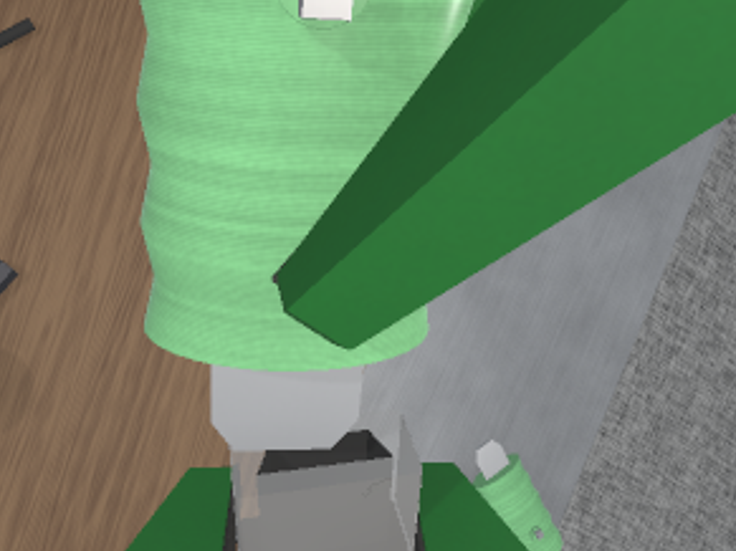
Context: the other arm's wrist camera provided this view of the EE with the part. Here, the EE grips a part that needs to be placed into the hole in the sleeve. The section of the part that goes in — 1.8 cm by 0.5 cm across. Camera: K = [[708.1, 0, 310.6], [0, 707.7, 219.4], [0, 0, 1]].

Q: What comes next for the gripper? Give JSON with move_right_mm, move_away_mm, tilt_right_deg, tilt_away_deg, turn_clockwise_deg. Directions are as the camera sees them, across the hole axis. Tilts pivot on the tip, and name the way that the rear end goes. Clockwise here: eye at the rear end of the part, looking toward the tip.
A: {"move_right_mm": 5.3, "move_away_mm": 3.1, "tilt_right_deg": -4, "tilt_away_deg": -7, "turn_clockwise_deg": -3}
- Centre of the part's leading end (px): (282, 440)
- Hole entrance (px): (322, 450)
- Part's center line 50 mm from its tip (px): (305, 43)
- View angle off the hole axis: 42°
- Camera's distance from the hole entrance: 10.1 cm
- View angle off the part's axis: 50°
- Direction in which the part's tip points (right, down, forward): [-0.06, 0.92, 0.39]
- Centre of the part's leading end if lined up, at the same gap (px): (322, 421)
